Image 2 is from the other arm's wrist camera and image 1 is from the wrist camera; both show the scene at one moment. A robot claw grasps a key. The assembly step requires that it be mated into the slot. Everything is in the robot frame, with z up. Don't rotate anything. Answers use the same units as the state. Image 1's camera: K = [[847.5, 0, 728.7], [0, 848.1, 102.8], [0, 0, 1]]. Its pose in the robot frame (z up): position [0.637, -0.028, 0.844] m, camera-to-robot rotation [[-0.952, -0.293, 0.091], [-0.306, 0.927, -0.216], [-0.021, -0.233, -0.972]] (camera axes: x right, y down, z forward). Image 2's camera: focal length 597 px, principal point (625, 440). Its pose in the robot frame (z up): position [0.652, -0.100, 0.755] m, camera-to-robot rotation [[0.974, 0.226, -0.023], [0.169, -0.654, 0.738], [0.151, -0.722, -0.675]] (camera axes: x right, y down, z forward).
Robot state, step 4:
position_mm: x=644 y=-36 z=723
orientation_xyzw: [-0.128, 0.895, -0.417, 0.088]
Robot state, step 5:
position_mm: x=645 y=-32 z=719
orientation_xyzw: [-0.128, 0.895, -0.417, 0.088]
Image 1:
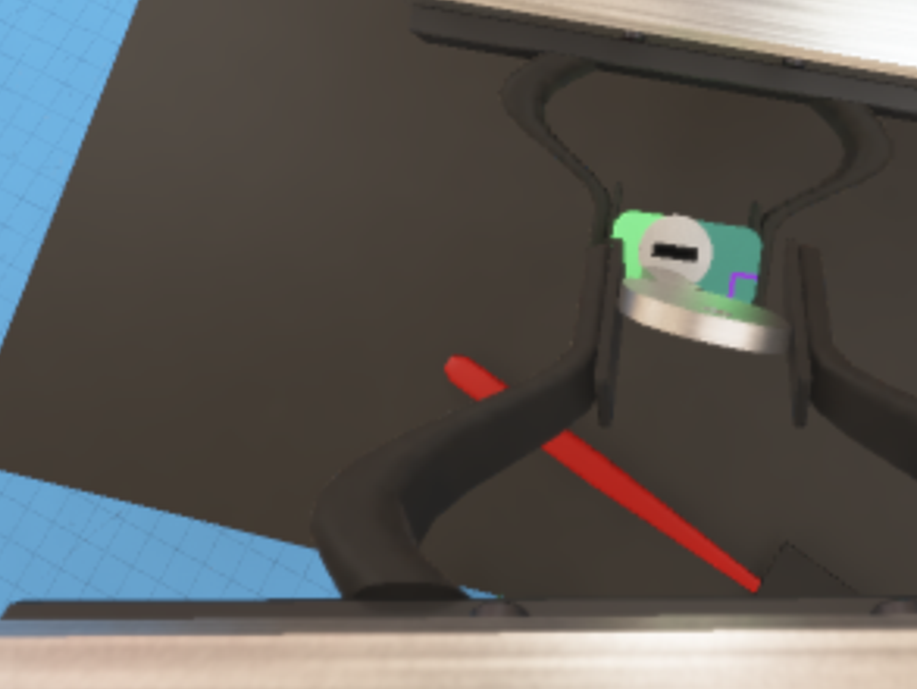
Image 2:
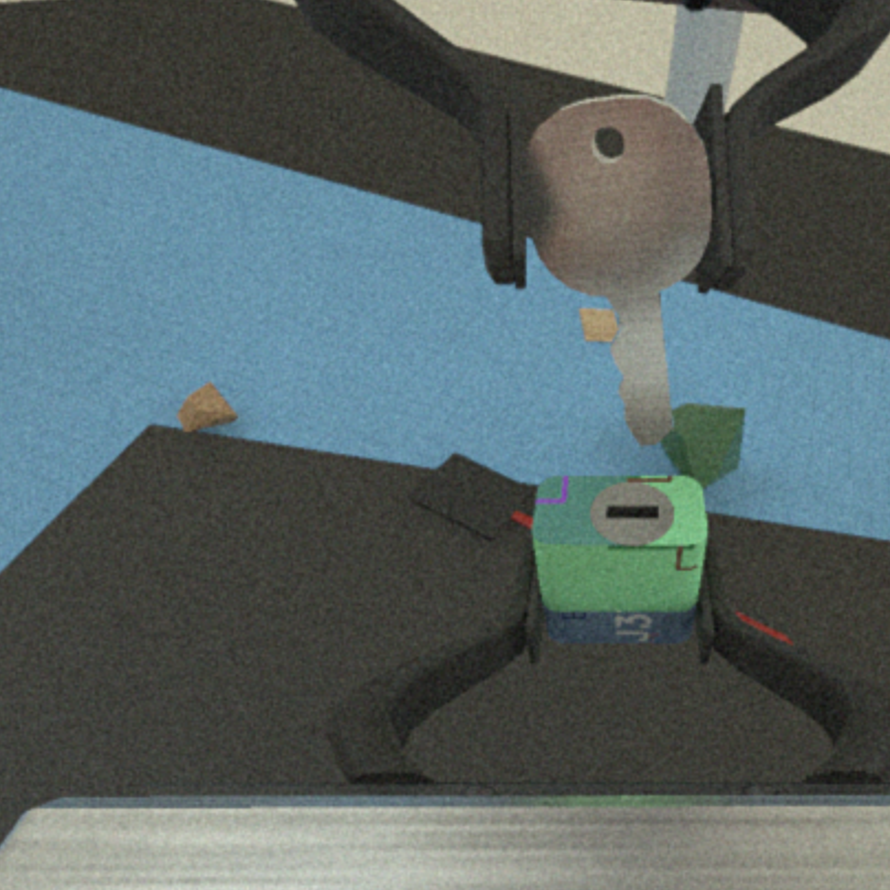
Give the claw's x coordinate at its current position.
645

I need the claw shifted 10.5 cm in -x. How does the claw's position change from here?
x=-105 y=0 z=0

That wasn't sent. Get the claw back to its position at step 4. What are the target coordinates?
x=644 y=-36 z=723

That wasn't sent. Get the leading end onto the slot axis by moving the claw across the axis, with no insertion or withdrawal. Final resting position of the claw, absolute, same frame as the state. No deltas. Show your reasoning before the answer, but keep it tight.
Now at x=645 y=-32 z=719
Move by x=-2 y=-5 z=0
x: 645 - 2 = 643
y: -32 - 5 = -37
z: 719 + 0 = 719
So: x=643 y=-37 z=719
